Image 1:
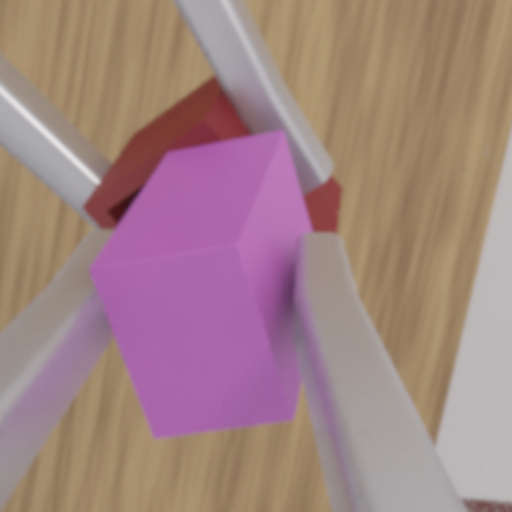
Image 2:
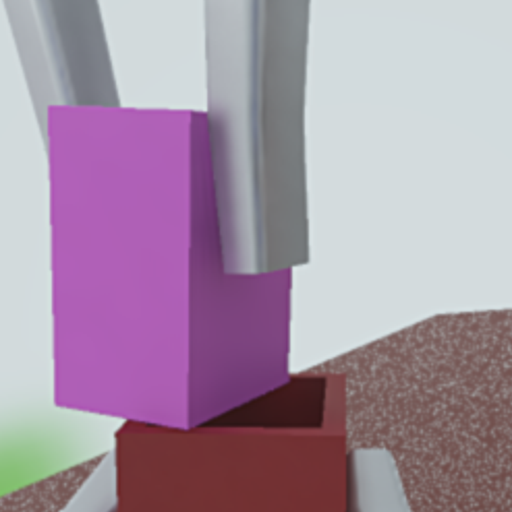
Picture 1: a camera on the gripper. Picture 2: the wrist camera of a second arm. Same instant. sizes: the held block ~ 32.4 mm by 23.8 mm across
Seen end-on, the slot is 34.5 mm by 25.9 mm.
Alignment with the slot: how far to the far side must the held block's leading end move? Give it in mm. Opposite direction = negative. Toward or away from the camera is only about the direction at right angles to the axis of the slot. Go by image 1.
9.2
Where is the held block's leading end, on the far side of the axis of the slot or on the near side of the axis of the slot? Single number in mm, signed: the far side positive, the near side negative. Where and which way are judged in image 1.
-9.2
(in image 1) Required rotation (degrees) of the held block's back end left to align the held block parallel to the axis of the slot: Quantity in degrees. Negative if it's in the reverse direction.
-2
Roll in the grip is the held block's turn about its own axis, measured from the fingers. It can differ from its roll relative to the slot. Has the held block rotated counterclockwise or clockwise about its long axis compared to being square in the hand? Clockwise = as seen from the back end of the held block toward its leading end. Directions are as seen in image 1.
counterclockwise
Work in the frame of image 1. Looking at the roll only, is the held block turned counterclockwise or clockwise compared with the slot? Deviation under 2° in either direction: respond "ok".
clockwise
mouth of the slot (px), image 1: (207, 239)
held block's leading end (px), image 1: (247, 213)
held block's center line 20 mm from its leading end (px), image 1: (227, 264)
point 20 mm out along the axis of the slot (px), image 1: (187, 292)
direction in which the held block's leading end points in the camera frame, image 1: [0.10, -0.37, 0.93]
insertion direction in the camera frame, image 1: [0.06, -0.37, 0.93]
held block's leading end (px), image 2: (179, 393)
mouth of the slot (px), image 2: (246, 398)
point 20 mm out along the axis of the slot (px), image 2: (245, 278)
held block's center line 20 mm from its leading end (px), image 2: (180, 273)
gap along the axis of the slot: 0.8 mm
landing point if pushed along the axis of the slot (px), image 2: (179, 398)
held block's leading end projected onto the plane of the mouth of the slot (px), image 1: (248, 211)
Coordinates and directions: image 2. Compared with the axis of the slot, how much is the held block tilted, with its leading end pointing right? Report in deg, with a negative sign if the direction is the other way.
-2
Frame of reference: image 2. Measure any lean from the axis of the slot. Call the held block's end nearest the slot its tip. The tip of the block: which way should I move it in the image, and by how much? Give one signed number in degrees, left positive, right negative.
-2°
